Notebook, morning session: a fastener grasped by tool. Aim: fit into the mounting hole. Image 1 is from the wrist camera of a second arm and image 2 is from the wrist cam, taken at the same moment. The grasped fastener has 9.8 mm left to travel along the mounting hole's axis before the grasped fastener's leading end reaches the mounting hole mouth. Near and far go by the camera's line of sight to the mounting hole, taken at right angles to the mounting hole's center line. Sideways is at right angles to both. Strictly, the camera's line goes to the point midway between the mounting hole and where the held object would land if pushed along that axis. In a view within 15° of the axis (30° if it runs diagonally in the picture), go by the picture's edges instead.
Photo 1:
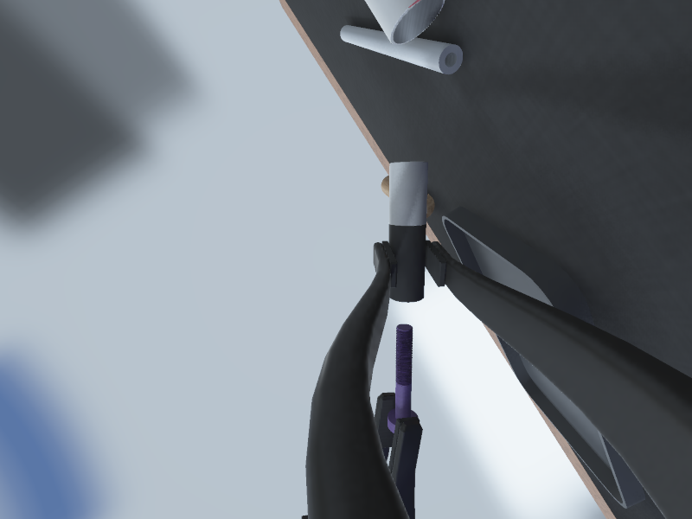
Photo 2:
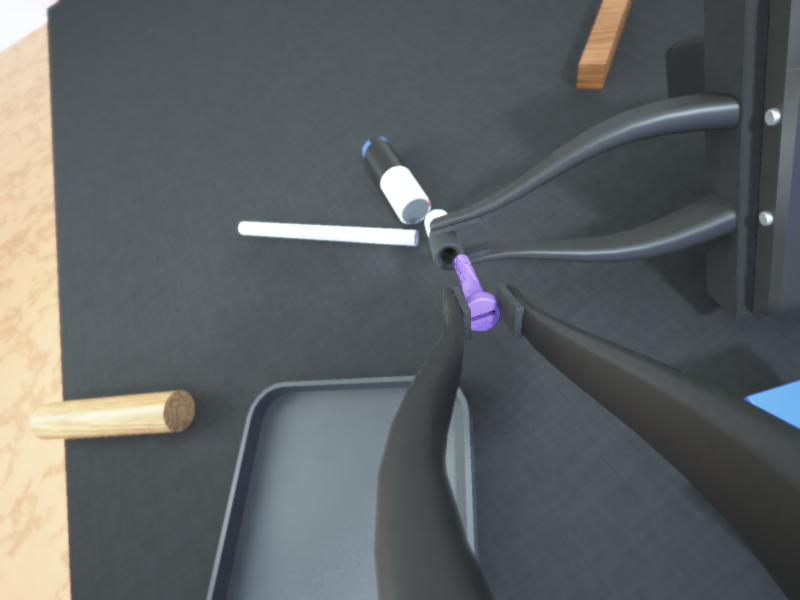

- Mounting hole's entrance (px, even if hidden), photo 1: [406, 297]
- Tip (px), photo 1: [404, 326]
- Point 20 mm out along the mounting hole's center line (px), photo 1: [405, 348]
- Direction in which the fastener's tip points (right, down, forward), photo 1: [-0.02, -0.98, -0.21]
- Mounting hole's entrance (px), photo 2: [449, 257]
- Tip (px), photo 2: [461, 261]
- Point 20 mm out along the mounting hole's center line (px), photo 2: [456, 278]
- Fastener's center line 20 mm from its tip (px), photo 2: [470, 284]
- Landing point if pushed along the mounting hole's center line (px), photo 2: [457, 251]
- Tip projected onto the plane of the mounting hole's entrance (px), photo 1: [405, 300]
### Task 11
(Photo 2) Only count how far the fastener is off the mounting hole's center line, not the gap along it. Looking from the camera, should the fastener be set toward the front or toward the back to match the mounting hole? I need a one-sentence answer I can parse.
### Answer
It should be set toward the back.
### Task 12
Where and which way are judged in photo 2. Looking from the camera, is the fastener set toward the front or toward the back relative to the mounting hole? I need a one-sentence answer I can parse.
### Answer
It is set toward the front.
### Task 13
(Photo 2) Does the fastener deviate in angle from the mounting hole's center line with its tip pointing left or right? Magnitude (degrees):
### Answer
0.0 degrees
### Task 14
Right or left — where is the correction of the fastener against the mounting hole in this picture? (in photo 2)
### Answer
Left
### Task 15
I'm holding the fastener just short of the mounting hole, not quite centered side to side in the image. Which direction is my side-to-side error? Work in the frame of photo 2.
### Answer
Rightward.
